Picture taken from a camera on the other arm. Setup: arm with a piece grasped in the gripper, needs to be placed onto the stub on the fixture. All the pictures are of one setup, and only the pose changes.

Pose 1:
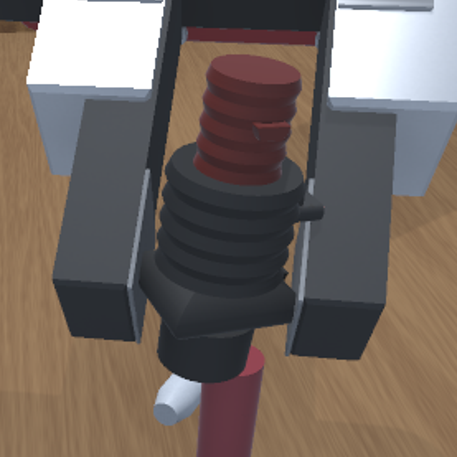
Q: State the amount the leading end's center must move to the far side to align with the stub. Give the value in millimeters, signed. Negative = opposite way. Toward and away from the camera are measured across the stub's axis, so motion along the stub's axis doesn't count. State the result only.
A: 2

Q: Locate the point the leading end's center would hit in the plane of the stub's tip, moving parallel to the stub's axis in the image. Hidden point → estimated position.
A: (201, 360)

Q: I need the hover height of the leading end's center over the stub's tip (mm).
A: 1 mm

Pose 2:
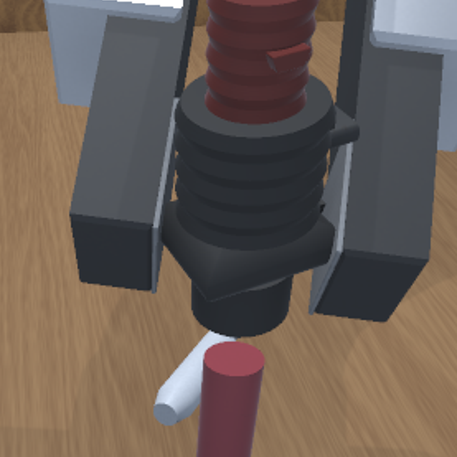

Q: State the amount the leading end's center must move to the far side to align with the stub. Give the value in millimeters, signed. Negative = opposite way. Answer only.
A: 2

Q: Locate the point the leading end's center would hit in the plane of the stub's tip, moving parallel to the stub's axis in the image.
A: (233, 365)

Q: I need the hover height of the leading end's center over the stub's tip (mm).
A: 13 mm
